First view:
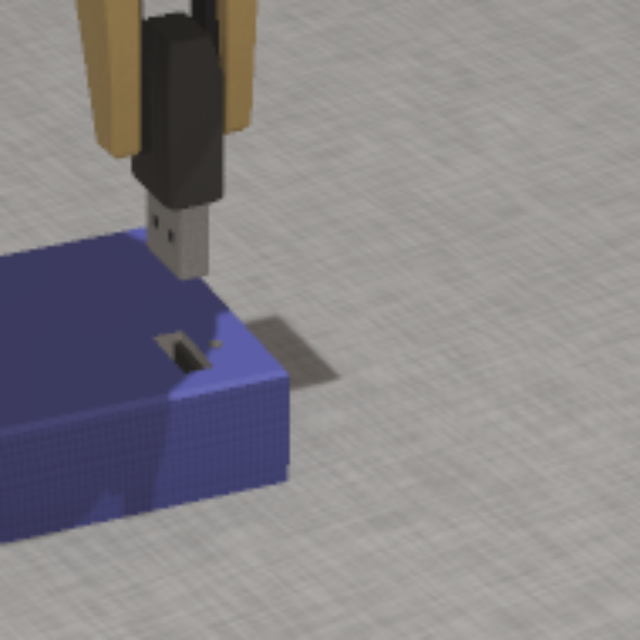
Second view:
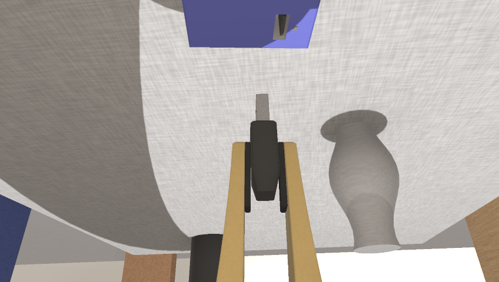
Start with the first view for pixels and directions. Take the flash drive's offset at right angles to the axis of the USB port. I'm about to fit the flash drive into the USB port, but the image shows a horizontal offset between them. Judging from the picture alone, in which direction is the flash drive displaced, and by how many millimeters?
Left, 0.9 mm.

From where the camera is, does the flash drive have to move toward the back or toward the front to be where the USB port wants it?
back

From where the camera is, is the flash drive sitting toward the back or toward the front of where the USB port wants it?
front

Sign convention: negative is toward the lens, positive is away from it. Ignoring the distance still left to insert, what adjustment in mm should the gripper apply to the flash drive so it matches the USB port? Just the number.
16.2
